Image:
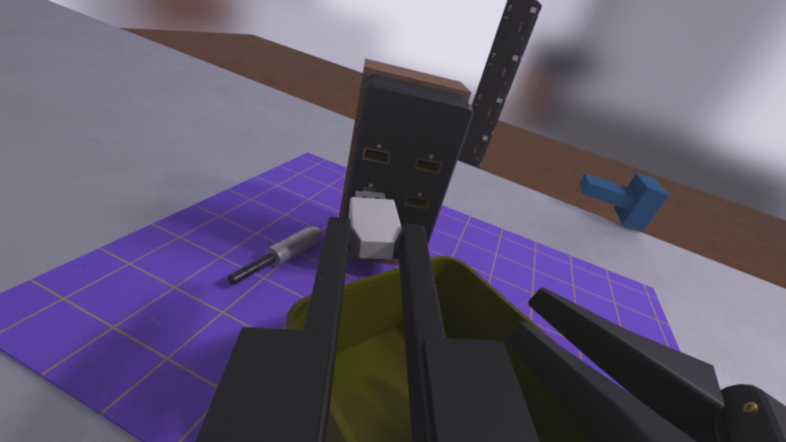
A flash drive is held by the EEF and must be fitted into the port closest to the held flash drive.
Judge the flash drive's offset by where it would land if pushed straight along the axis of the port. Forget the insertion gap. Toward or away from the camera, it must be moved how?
Toward the camera
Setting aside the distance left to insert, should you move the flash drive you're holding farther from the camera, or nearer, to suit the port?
Nearer
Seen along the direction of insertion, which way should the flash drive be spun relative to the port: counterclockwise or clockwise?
It should be spun clockwise.
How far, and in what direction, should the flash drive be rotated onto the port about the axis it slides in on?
5 degrees clockwise
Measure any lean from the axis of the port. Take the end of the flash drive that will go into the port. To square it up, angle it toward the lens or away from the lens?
Toward the lens
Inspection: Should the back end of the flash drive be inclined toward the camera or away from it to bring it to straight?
The back end should be inclined 4° away from the camera.
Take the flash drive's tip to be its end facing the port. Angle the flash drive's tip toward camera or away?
toward
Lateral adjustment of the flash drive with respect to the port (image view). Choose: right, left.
Right
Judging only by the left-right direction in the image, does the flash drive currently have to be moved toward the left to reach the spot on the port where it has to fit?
No
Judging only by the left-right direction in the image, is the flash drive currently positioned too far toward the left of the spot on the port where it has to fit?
Yes
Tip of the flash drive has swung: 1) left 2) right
1
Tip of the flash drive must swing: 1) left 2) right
2
